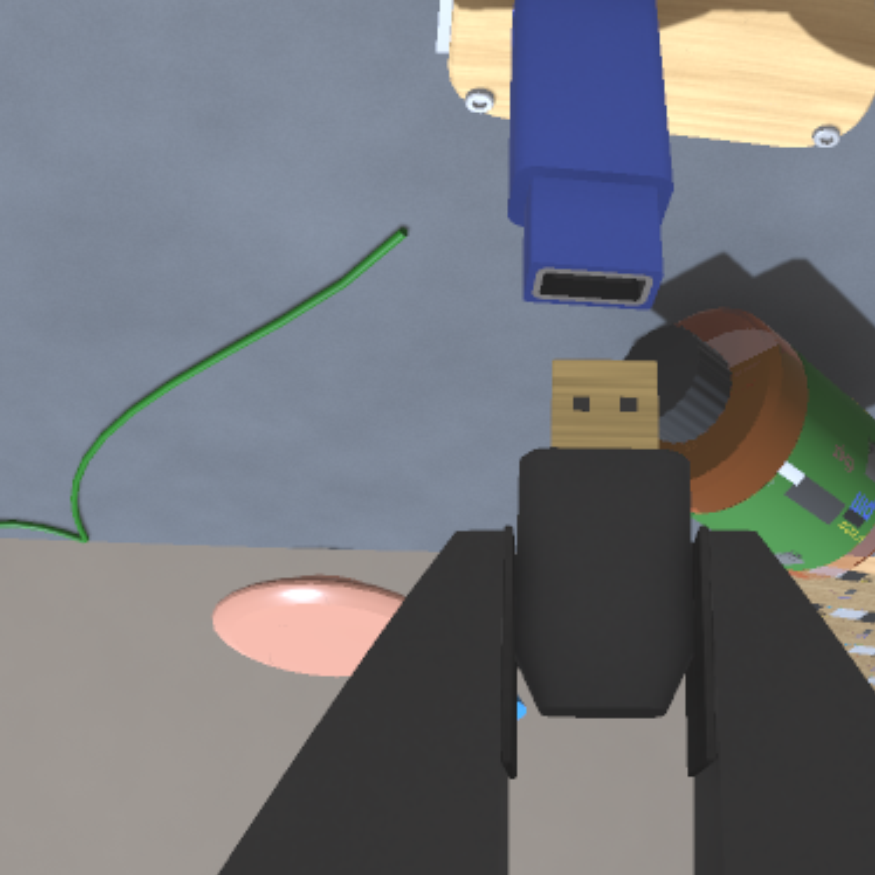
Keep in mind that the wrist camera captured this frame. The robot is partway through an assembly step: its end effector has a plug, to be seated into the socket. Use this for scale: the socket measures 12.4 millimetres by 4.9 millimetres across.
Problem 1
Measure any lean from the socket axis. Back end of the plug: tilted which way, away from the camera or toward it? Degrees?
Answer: Away from the camera, 4°
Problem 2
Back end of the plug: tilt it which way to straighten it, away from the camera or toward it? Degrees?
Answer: Toward the camera, 4°
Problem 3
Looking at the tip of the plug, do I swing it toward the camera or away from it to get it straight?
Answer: Away
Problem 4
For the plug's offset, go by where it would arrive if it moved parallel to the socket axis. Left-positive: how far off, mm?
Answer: -1.1 mm
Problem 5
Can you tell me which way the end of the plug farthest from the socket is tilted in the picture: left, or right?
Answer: Left
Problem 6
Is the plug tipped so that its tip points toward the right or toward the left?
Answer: Its tip points toward the right.
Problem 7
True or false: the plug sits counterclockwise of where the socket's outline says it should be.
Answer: True.
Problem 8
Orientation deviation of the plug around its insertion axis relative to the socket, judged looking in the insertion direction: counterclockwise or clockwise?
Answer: counterclockwise
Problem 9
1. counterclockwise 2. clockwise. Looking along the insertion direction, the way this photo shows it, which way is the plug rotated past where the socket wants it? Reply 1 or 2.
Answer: 1
